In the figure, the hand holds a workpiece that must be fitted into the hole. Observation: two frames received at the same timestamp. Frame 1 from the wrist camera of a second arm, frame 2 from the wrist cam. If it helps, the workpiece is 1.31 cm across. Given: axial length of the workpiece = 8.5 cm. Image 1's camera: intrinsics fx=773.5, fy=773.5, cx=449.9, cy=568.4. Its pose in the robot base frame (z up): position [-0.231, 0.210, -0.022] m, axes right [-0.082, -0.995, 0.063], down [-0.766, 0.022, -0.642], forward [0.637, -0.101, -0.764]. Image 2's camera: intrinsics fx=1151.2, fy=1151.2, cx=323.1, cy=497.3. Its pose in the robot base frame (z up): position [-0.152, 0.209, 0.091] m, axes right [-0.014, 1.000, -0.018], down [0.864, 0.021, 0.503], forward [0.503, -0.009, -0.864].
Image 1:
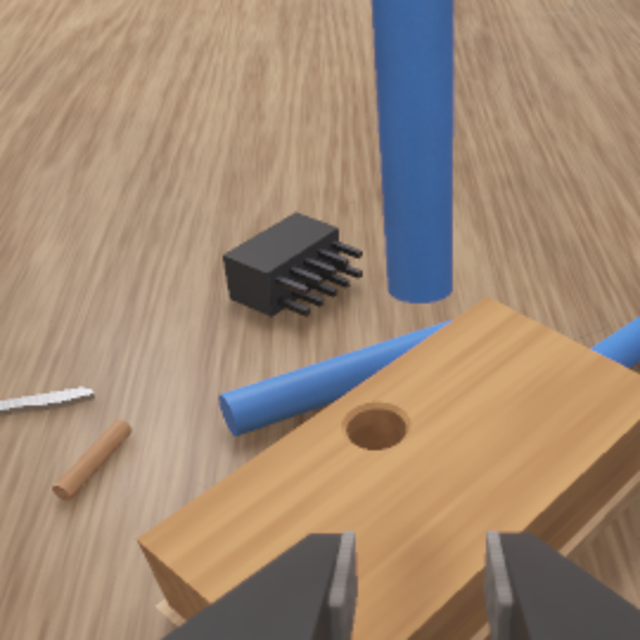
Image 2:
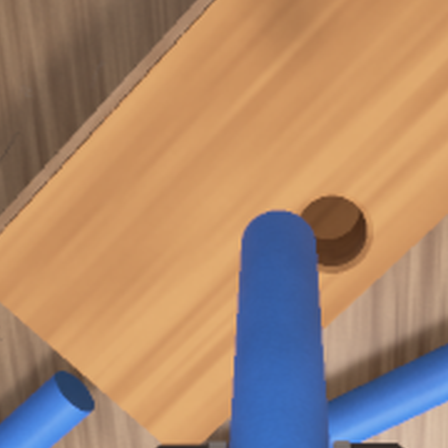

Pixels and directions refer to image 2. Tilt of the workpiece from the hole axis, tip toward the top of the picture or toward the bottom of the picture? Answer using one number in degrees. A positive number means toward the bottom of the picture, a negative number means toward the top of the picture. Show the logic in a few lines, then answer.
Tip at (278, 245)
50 mm back along its center line: (279, 394)
If it were straight, that would be at (278, 342)
The difference has a component of 53.2 px toward the bottom of the picture
At about 6.84 px/mm, that's 53.2 / 6.84 = 7.8 mm
Its rear end leans asin(7.8 / 50) = 9° that way, so its tip points toward the top of the picture
Answer: -9

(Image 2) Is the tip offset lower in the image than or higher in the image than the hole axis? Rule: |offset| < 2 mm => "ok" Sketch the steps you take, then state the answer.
Tip at (278, 245), hole at (332, 233)
Gap along the axis ≈ 44.3 mm
Pushed straight in, it lands at (278, 189)
Its miss has a component of 43.6 px toward the top of the picture
Scale that way ≈ 4.76 px/mm
Offset = 43.6 / 4.76 = 9.2 mm
Answer: Higher
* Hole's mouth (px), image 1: (376, 425)
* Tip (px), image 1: (420, 288)
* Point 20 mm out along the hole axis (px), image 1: (370, 361)
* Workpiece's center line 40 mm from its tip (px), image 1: (413, 53)
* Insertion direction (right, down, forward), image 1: [-0.01, 0.60, 0.80]
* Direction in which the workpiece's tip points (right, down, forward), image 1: [0.00, 0.72, 0.70]
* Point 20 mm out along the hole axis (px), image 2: (336, 258)
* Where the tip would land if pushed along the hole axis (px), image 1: (423, 448)
